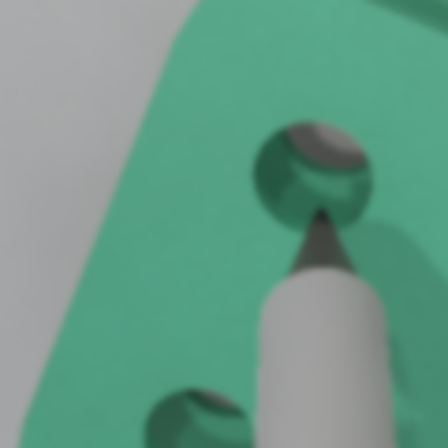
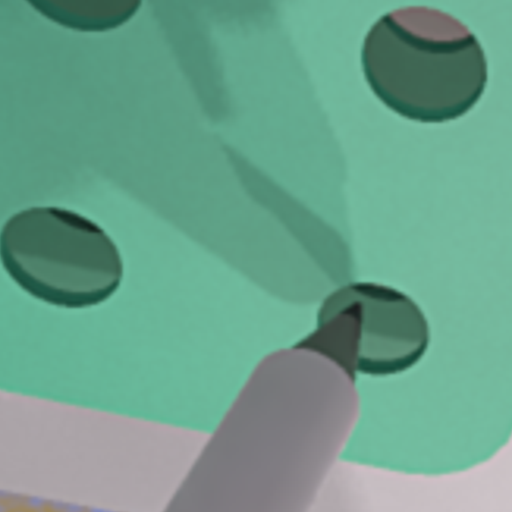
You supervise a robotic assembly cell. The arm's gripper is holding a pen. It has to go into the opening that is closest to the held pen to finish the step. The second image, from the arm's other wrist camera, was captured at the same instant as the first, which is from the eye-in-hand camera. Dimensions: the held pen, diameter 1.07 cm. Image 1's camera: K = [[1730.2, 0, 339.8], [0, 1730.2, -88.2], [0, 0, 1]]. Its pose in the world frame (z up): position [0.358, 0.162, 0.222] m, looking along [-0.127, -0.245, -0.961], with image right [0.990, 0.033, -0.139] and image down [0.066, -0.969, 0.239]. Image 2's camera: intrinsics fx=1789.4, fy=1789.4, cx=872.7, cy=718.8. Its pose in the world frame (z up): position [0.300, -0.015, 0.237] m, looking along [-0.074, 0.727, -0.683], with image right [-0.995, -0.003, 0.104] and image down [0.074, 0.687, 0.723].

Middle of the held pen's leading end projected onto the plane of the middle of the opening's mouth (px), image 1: [321, 210]
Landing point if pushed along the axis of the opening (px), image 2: [358, 304]
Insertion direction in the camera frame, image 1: [0.14, -0.24, 0.96]
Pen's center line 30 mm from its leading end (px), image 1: [324, 403]
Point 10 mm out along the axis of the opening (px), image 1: [295, 221]
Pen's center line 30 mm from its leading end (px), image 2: [269, 458]
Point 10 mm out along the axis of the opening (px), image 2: [364, 385]
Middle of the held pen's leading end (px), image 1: [320, 211]
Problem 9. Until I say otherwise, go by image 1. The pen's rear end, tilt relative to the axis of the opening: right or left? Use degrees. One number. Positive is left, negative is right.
-11
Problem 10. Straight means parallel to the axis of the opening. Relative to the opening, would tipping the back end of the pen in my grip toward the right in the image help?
No
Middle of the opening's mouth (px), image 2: [373, 330]
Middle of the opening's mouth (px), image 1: [313, 178]
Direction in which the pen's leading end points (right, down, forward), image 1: [-0.02, -0.35, 0.94]
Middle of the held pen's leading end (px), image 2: [358, 306]
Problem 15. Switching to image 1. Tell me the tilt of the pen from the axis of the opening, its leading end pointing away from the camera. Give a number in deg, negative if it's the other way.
-3
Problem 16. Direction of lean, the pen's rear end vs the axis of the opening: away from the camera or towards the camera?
Away
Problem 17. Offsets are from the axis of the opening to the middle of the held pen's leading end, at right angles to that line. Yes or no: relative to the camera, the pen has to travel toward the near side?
Yes
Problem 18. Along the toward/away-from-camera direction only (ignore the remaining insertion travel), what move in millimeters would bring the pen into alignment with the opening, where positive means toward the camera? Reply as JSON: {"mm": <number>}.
{"mm": 3}
